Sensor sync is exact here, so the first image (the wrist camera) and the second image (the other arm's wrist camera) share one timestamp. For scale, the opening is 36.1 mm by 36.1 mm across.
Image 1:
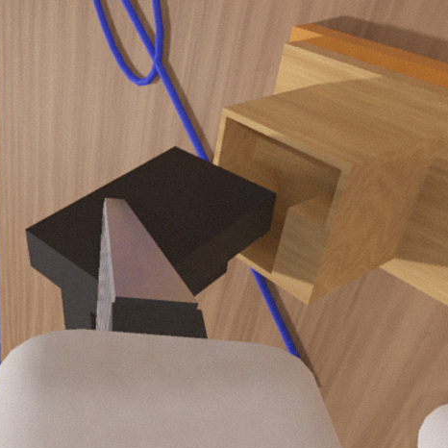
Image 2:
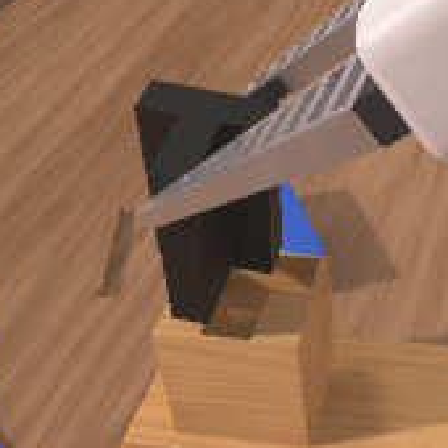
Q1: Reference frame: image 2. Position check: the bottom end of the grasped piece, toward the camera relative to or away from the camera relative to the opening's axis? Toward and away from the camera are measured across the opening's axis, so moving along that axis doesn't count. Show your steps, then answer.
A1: Image 2: leading end at (209, 277), opening at (244, 293)
Image 1: leading end at (217, 219), opening at (264, 205)
Let g be the gap along the axis, d the offset away from image 2's camera, and s the offset to the right in image 2
s ≈ -8.4 mm
In image 2 it looks 5.8 mm out along the axis: 0.77 g + 0.64 d + 0.01 s = 5.8
In image 1 it looks -1.0 mm across the axis (down is positive): -0.95 d + 0.33 s = -1.0
Solving: g = 9.2 mm, d = -1.9 mm
Final answer: toward
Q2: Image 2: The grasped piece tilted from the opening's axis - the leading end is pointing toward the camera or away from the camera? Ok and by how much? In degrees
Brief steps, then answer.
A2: Leading end at (209, 277)
30 mm back along its center line: (200, 195)
If it were straight, that would be at (191, 183)
The difference has a component of 11.4 px toward the camera
At about 2.23 px/mm, that's 11.4 / 2.23 = 5.1 mm
Its rear end leans asin(5.1 / 30) = 10° that way, so its leading end points away from the camera
Final answer: away, 10°
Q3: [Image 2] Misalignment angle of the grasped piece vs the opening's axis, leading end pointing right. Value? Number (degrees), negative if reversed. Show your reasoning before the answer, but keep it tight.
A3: Leading end at (209, 277)
30 mm back along its center line: (200, 195)
If it were straight, that would be at (191, 183)
The difference has a component of 7.2 px right
At about 4.15 px/mm, that's 7.2 / 4.15 = 1.7 mm
Its rear end leans asin(1.7 / 30) = 3° that way, so its leading end points left
Final answer: -3
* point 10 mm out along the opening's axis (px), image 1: (238, 215)
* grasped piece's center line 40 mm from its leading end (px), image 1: (108, 293)
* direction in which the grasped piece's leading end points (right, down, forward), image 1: [0.73, -0.46, 0.51]
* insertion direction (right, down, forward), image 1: [0.81, -0.30, 0.51]
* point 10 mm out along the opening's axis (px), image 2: (239, 265)
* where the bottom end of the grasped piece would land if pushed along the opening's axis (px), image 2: (214, 302)
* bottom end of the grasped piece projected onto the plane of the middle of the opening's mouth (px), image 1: (241, 210)
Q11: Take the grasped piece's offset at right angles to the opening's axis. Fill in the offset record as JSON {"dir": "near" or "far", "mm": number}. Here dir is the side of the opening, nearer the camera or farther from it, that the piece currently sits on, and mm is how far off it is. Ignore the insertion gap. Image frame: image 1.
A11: {"dir": "far", "mm": 8.5}
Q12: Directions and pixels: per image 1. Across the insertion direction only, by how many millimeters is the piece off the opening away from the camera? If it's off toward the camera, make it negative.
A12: +8.5 mm
